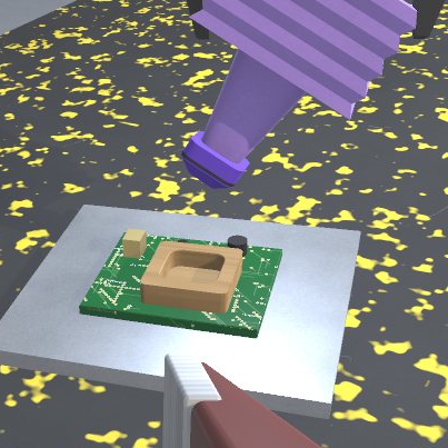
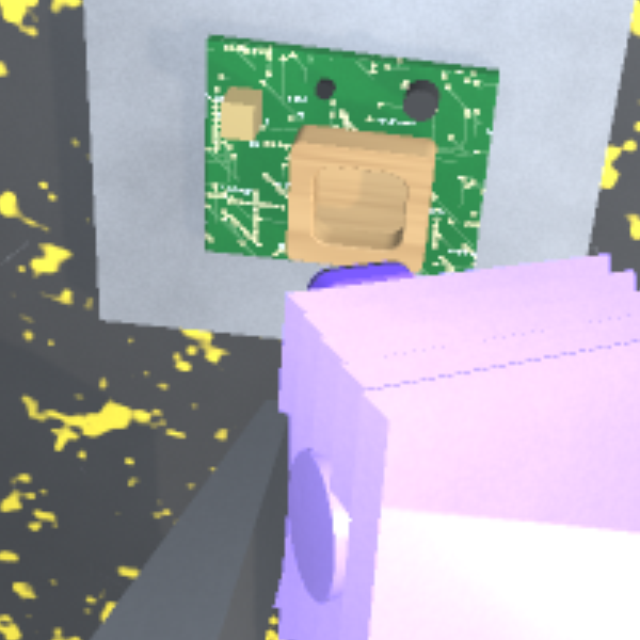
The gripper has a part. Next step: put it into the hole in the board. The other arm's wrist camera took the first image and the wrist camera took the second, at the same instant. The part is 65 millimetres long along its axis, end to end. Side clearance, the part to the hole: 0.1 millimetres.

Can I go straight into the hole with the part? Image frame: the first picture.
Not yet. Tilt the part's rear end 31.3 deg left and 6.9 deg towards the camera, pivoting on its leading end. Twist it 2.5 deg counterclockwise, as seen from its rear end. Shift the part 3 mm left. Then guide it straight in.
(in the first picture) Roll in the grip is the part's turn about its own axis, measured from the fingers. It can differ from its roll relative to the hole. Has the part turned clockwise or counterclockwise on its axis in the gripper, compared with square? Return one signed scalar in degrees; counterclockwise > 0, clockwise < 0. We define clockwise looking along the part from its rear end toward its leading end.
-5.3
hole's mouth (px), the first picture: [192, 265]
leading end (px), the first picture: [203, 177]
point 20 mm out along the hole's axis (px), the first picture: [192, 207]
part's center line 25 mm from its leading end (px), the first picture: [252, 101]
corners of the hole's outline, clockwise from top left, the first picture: [171, 248], [226, 254], [214, 284], [157, 277]
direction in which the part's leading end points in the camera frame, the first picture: [-0.46, 0.74, 0.49]
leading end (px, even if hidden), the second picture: [348, 304]
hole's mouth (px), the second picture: [358, 209]
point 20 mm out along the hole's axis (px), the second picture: [340, 272]
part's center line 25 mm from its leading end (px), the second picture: [409, 376]
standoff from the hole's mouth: 30 mm
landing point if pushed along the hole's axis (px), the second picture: [374, 207]
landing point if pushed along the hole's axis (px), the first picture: [202, 265]
